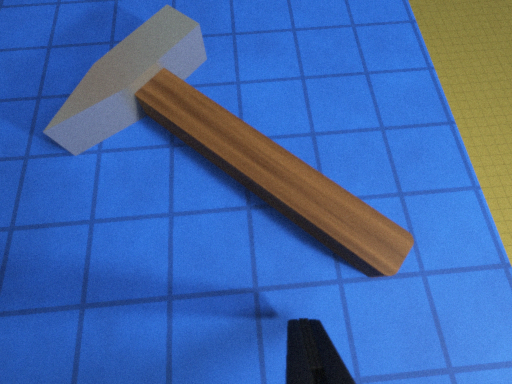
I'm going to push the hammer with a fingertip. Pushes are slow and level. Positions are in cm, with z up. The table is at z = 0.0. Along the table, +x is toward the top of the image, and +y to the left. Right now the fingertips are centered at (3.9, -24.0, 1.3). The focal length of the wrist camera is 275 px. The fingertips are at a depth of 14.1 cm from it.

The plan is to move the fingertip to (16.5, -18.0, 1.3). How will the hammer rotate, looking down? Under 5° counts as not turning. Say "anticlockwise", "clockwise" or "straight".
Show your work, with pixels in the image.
The push goes from (303, 326) to (202, 117).
In the image, it goes mostly up.
The center of mass is at (152, 81).
The push's line passes right of the center of mass.
Pushing up, right of the center of mass, turns it counterclockwise.
Answer: anticlockwise

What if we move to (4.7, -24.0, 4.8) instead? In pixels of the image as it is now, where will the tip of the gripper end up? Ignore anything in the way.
(315, 314)

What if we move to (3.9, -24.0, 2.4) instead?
(307, 329)

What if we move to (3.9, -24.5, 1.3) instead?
(312, 326)
